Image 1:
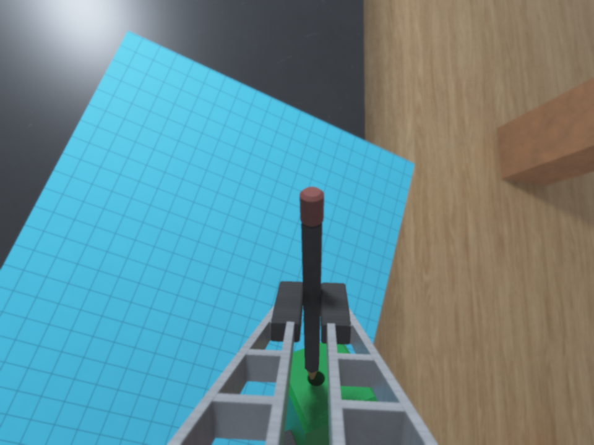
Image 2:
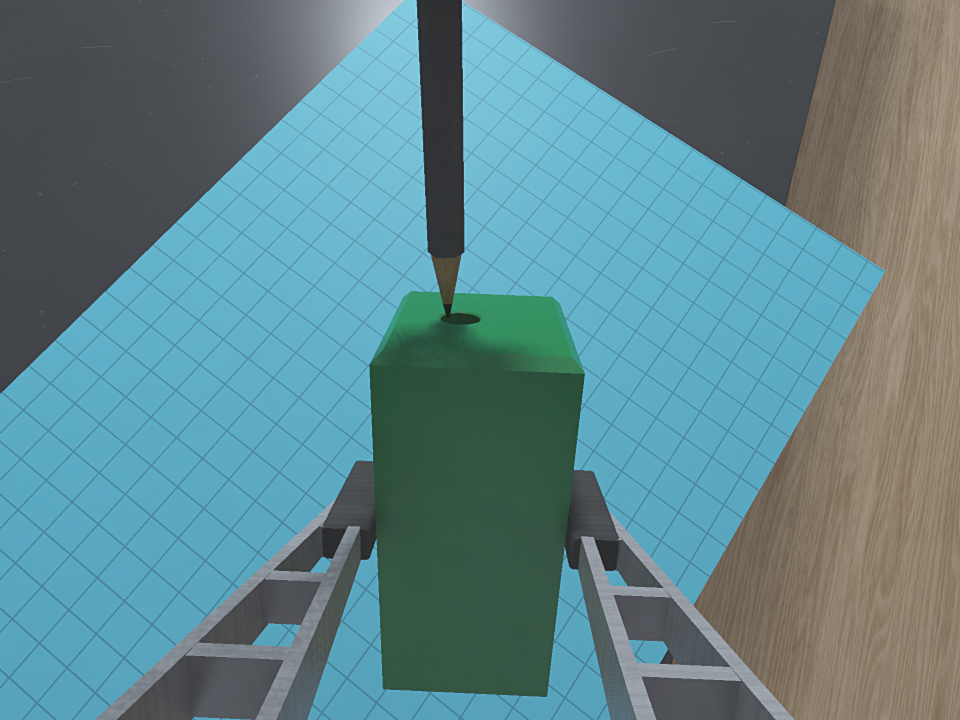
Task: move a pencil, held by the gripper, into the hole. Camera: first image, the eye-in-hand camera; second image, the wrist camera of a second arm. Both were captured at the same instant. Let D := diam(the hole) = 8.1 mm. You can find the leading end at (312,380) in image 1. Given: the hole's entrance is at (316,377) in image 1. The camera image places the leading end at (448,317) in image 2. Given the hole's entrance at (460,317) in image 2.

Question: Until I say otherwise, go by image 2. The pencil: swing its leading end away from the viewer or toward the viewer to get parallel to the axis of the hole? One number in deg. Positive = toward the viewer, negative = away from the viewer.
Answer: 8

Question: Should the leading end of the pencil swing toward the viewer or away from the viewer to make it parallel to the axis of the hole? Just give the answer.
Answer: toward

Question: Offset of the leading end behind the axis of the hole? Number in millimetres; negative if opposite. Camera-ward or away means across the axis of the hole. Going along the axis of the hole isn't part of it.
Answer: -1

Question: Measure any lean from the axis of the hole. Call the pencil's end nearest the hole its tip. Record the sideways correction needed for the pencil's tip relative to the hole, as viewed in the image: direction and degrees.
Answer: Left, 2°

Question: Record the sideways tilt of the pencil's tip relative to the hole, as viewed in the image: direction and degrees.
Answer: Right, 2°
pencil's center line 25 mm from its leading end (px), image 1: (312,352)
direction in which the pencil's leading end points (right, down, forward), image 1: [0.03, 0.77, 0.64]
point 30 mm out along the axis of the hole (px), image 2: (464,161)
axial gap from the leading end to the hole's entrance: 0 mm
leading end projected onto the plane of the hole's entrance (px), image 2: (448,318)
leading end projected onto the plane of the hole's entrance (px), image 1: (312,381)

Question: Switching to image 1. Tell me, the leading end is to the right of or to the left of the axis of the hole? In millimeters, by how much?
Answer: 2 mm left

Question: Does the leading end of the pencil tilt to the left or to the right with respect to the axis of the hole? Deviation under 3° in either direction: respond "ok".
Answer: ok
